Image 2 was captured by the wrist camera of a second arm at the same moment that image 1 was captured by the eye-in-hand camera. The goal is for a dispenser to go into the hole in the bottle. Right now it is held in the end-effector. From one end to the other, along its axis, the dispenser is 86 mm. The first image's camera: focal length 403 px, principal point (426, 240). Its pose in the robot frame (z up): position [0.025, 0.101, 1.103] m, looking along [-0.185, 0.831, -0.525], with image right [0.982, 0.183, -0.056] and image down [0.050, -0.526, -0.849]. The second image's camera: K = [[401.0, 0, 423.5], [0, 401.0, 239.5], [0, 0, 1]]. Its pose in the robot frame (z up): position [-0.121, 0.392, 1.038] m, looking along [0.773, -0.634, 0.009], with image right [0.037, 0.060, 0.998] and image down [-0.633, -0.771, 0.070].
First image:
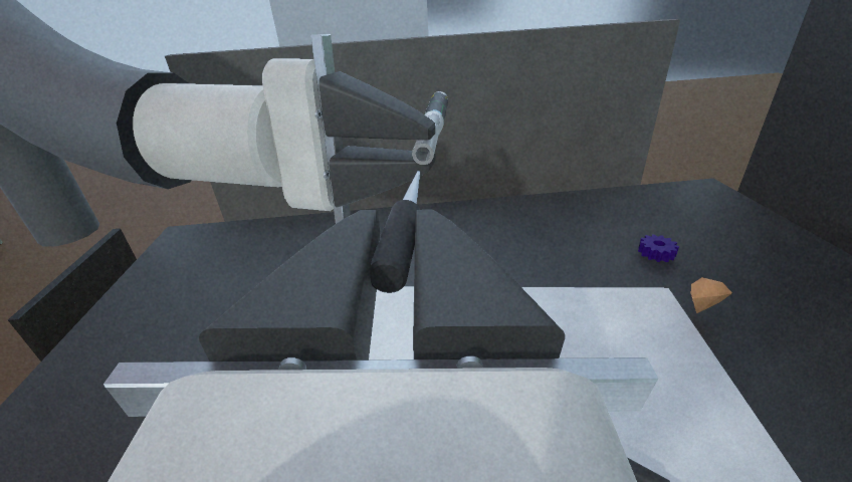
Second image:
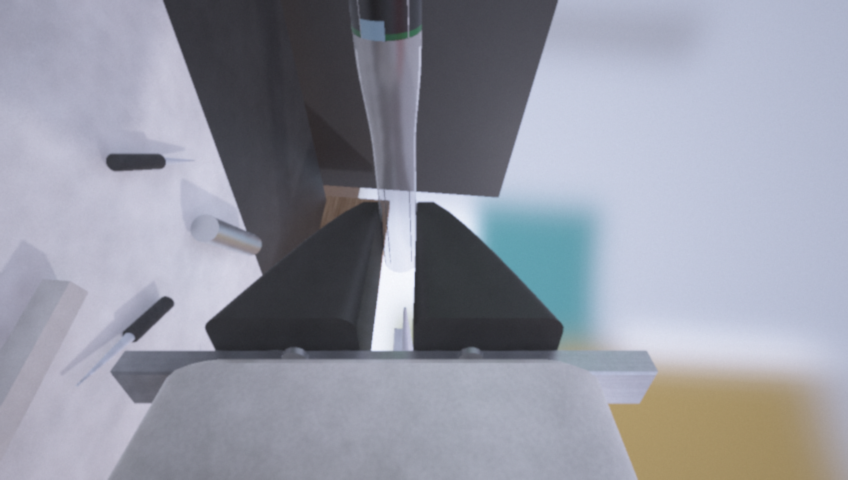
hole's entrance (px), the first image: (422, 154)
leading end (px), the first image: (418, 172)
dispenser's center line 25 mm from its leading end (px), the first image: (412, 193)
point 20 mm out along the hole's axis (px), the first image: (419, 166)
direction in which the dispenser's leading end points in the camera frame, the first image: [0.08, -0.48, 0.87]
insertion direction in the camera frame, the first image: [0.08, -0.48, 0.87]
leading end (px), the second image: (404, 308)
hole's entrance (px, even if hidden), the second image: (401, 260)
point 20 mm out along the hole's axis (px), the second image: (403, 295)
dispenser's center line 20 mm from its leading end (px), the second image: (406, 334)
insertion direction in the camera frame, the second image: [0.00, -0.70, -0.71]
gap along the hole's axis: 29.4 mm
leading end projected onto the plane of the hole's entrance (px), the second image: (402, 258)
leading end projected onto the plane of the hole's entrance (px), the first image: (424, 153)
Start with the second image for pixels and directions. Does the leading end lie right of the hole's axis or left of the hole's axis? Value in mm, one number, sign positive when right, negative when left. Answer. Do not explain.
0.4
